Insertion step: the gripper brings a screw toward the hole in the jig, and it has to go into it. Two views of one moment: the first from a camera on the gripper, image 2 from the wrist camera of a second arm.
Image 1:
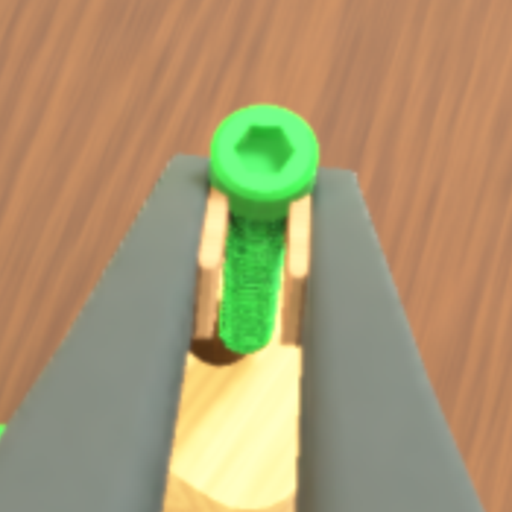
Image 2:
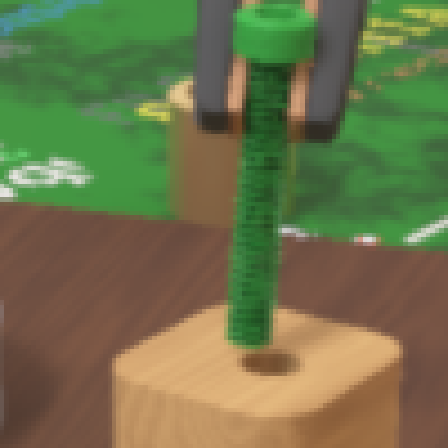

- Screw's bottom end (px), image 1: [246, 329]
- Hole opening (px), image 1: [218, 333]
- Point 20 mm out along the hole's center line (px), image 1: [238, 238]
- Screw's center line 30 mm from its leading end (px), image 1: [262, 173]
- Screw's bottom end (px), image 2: [248, 340]
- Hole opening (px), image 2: [271, 363]
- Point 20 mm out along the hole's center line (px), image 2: [276, 174]
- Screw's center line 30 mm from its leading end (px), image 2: [273, 51]
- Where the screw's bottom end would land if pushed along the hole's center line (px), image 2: [248, 361]
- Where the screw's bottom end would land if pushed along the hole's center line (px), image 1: [244, 339]
